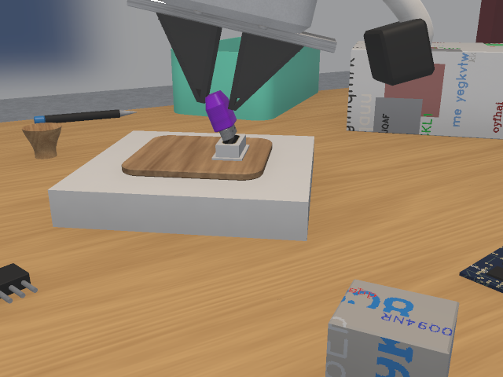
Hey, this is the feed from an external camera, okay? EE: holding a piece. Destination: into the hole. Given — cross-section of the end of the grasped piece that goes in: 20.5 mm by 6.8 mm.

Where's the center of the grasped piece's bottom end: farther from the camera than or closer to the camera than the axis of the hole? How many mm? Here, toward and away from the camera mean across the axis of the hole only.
Hard to tell from this view: probably between 9.0 mm closer and 1.0 mm farther. A closer look or another angle would help.
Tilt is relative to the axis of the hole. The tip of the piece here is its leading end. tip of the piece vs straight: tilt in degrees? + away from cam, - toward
-4.7°
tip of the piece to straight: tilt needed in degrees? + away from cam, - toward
+4.7°
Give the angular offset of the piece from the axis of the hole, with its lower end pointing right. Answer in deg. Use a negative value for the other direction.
+21.0
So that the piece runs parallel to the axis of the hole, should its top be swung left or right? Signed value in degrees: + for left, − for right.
-21.0
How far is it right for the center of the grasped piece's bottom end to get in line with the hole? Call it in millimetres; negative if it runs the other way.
+0.5
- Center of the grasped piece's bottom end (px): (230, 136)
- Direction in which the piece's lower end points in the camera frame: [0.36, 0.90, 0.26]
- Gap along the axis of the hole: 3.1 mm
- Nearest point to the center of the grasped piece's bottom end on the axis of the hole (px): (231, 134)
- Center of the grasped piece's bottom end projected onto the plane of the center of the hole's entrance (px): (230, 141)
